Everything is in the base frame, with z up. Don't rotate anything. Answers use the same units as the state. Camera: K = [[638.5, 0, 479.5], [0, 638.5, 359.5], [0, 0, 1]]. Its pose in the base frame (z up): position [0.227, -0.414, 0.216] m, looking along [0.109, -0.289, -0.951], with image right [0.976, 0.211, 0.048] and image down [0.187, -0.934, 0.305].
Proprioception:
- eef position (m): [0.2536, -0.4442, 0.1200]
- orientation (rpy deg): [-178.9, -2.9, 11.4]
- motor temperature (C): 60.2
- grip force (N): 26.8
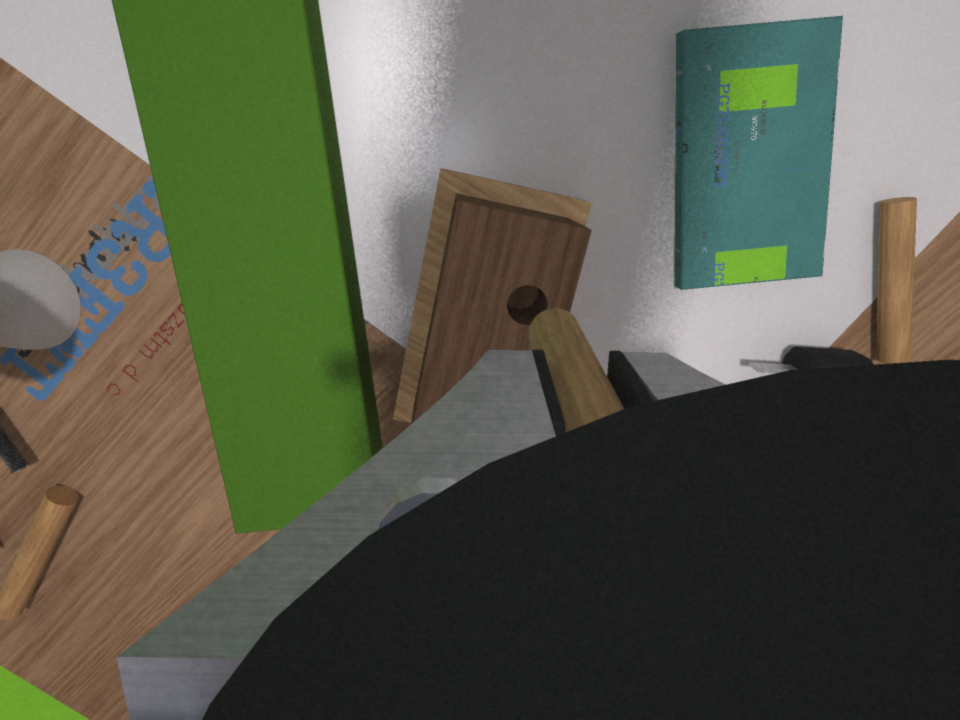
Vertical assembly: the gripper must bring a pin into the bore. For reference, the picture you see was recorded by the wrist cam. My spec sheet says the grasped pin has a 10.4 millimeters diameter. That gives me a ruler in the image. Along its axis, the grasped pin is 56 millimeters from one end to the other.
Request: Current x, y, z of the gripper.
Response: [0.2536, -0.4442, 0.1200]
